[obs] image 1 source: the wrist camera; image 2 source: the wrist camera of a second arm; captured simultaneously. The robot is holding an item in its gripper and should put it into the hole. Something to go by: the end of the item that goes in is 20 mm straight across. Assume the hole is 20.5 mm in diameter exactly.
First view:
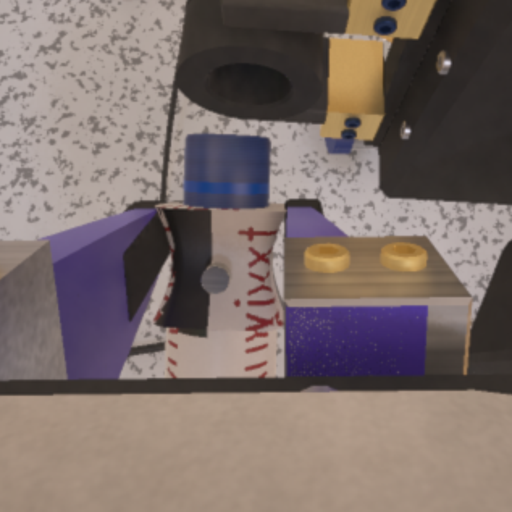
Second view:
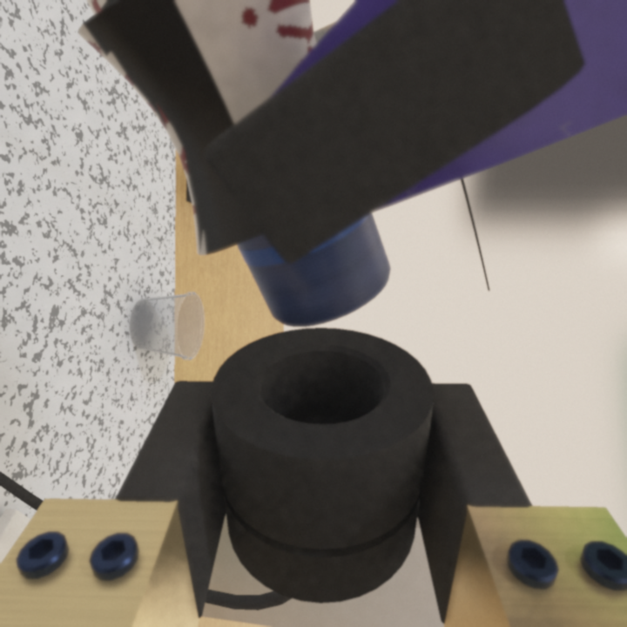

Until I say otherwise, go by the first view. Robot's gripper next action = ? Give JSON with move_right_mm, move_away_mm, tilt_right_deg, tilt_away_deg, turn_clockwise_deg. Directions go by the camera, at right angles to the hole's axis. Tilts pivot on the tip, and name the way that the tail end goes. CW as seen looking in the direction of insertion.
{"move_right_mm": 3.9, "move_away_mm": 1.0, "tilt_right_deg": -3, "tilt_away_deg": -21, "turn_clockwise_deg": 0}
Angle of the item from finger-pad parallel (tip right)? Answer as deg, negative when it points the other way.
3
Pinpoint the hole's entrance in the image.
[249, 88]
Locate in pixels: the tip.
[228, 136]
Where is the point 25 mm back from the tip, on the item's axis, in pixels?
[225, 243]
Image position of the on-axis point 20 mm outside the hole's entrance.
[242, 163]
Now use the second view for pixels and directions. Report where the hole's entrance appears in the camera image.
[321, 379]
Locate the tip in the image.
[331, 292]
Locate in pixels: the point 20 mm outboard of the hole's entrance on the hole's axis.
[322, 263]
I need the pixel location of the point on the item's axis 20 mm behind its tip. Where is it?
[280, 170]
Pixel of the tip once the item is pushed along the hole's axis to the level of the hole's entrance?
[330, 366]
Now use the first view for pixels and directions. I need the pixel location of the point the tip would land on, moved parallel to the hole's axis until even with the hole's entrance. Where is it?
[233, 84]
